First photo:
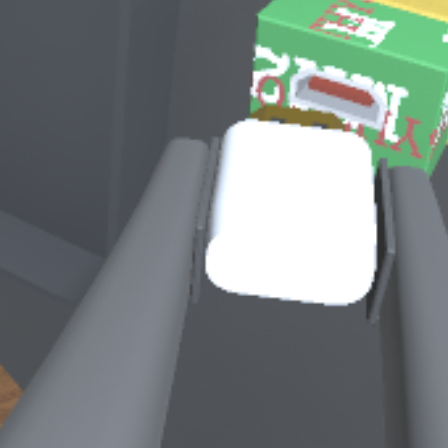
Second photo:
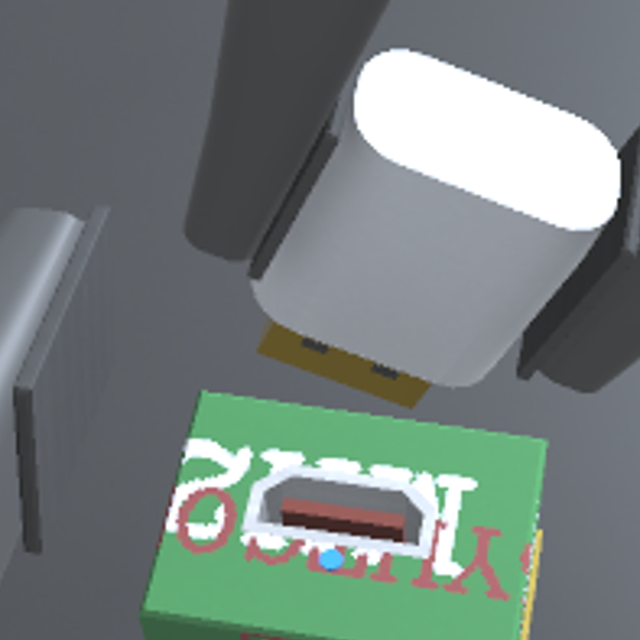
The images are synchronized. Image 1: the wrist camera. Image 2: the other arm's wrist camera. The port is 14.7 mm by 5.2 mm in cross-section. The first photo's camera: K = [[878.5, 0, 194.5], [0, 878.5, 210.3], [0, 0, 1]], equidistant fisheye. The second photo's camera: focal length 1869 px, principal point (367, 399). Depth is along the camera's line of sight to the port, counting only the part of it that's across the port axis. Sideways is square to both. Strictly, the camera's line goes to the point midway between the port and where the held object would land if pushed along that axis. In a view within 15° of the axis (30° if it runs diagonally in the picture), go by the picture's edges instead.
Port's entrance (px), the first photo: (337, 96)
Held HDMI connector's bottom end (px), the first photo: (297, 120)
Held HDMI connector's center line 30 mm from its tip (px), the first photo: (290, 253)
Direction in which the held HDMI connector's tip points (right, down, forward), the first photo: [0.12, -0.61, 0.78]
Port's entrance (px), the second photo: (342, 508)
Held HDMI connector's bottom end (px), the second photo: (339, 360)
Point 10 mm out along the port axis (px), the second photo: (338, 451)
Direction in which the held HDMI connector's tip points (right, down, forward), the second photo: [-0.33, 0.45, 0.83]
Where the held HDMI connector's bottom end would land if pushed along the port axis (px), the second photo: (346, 465)
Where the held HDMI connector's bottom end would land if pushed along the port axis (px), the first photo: (338, 72)

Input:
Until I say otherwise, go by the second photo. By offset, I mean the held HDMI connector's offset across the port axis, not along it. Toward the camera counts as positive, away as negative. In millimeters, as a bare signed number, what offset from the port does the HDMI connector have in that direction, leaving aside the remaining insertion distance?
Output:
-4.4

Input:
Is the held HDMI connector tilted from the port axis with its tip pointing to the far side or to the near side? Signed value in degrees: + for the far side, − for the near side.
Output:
5

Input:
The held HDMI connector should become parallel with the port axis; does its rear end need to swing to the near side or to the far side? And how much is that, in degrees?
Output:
Far side, 5°

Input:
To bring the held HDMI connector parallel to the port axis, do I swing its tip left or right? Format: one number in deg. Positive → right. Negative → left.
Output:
20

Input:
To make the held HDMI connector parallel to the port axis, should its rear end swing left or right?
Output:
Left

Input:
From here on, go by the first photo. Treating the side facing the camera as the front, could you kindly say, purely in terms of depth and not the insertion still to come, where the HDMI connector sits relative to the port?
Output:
In front of it

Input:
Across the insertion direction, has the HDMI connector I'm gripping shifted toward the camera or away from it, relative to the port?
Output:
It has shifted toward the camera.
